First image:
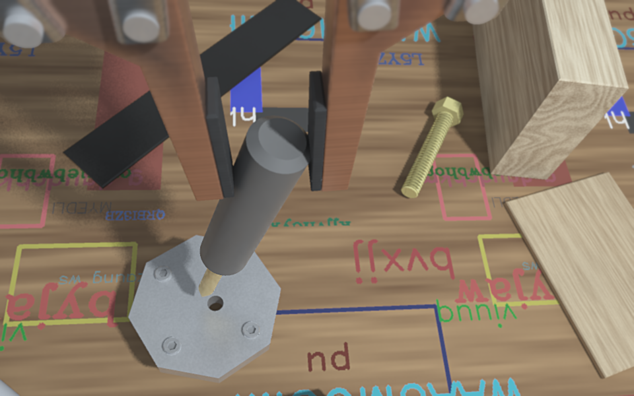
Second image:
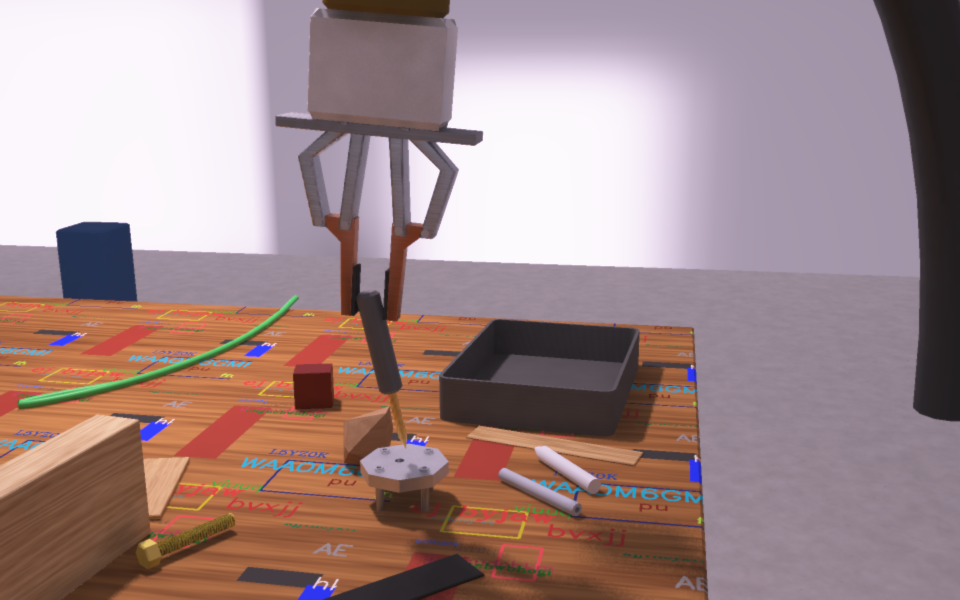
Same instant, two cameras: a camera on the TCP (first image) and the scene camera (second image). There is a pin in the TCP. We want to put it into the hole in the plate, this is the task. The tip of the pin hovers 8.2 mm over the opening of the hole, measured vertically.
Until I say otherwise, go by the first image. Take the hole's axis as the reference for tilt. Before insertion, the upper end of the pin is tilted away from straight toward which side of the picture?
Right
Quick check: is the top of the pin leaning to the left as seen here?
No.
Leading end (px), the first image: (202, 295)
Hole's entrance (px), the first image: (215, 303)
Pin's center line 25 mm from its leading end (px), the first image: (216, 268)
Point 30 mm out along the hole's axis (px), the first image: (212, 271)
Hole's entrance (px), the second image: (399, 460)
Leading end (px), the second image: (405, 448)
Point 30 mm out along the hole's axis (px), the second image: (398, 413)
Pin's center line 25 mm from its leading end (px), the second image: (395, 408)
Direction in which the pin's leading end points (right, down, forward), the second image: [0.22, 0.96, 0.20]
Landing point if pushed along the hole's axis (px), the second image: (406, 461)
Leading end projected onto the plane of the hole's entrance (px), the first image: (203, 303)
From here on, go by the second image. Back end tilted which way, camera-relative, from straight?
Away from the camera.
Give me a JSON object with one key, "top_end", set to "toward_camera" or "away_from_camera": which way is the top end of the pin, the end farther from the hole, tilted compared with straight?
{"top_end": "away_from_camera"}
